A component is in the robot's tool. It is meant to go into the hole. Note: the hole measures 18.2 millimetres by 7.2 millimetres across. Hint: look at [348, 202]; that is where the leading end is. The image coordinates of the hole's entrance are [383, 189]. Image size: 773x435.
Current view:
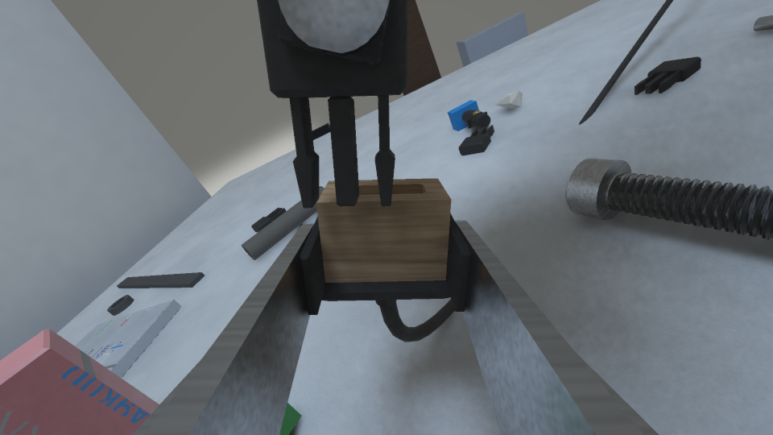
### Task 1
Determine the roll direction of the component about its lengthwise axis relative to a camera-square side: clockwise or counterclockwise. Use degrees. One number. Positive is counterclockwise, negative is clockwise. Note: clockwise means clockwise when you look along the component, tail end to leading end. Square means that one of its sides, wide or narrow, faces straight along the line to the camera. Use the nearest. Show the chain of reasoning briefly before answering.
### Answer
Across its leading end, its midline runs from [306, 202] to [390, 201]
Square to the camera, that would run from [305, 204] to [390, 199]
So it's rolled about 8° clockwise
=> -8
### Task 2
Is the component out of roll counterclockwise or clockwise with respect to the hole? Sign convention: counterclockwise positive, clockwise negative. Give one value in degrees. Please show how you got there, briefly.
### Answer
Across its leading end, its midline runs from [306, 202] to [390, 201]
Matched to the hole, that would run from [306, 203] to [390, 200]
So it's rolled about 1° clockwise
=> -1
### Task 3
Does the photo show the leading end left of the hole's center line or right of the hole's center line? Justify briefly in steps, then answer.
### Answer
Leading end at [348, 202], hole at [383, 189]
Gap along the axis ≈ 1.5 mm
Pushed straight in, it lands at [349, 209]
Its miss has a component of 34.7 px left
Scale that way ≈ 4.95 px/mm
Offset = 34.7 / 4.95 = 7.0 mm
=> Left
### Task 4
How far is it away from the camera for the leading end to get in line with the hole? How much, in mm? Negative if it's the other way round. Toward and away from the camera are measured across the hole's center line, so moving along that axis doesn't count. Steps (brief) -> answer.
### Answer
Leading end at [348, 202], hole at [383, 189]
Gap along the axis ≈ 1.5 mm
Pushed straight in, it lands at [349, 209]
Its miss has a component of 19.1 px closer to the camera
Scale that way ≈ 1.62 px/mm
Offset = 19.1 / 1.62 = 11.8 mm
=> 11.8
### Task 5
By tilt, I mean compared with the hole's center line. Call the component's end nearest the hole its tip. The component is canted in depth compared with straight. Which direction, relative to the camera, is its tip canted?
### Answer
Toward the camera
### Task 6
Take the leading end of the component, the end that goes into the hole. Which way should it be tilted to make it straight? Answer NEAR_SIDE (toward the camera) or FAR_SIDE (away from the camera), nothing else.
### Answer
FAR_SIDE
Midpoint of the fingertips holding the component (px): [335, 59]
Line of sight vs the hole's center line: 73 deg
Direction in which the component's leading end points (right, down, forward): [0.03, 0.93, 0.36]
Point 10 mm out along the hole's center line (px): [382, 142]
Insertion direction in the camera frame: [0.02, 0.92, 0.39]
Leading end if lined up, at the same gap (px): [383, 182]
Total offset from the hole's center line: 13.7 mm
